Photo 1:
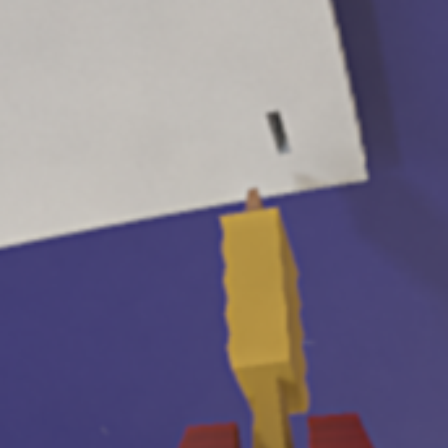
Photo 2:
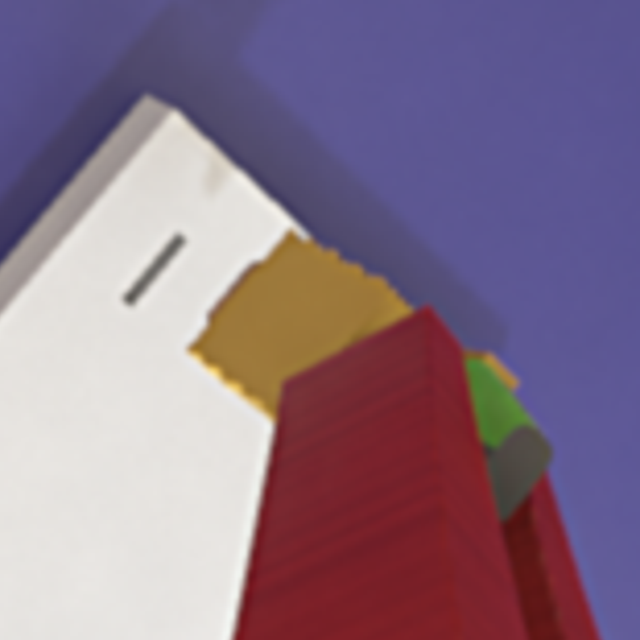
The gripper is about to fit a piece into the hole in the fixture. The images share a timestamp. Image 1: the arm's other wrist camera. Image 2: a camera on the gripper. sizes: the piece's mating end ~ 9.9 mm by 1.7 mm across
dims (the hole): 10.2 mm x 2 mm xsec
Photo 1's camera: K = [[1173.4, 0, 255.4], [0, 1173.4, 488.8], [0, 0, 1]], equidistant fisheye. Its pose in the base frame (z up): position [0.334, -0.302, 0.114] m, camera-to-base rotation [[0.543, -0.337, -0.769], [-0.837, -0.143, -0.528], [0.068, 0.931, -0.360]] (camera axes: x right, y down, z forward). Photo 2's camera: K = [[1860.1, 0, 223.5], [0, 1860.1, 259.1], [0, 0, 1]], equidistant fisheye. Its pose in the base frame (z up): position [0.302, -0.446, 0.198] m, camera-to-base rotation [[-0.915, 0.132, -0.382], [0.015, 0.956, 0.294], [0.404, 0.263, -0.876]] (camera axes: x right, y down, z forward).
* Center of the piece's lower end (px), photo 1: [257, 202]
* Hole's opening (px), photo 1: [278, 133]
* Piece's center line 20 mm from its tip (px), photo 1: [266, 325]
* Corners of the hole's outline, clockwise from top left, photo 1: [265, 113], [279, 110], [291, 152], [278, 155]
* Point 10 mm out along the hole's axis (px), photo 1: [284, 189]
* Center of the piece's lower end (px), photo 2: [232, 290]
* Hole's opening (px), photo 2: [154, 269]
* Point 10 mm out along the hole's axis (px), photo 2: [188, 294]
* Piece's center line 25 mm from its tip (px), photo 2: [337, 360]
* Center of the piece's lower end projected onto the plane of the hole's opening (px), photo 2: [200, 268]
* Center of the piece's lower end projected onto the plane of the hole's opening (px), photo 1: [253, 153]
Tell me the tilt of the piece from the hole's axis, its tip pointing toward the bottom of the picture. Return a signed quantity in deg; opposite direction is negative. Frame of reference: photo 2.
0.0
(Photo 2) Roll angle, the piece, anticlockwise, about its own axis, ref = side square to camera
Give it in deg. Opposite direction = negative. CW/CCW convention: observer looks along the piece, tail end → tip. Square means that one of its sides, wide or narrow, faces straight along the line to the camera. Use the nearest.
-8.0
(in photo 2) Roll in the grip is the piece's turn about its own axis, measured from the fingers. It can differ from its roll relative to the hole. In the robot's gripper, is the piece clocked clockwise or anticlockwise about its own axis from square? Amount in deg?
5.8° anticlockwise
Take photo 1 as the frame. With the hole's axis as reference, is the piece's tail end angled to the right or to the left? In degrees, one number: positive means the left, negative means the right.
0.5
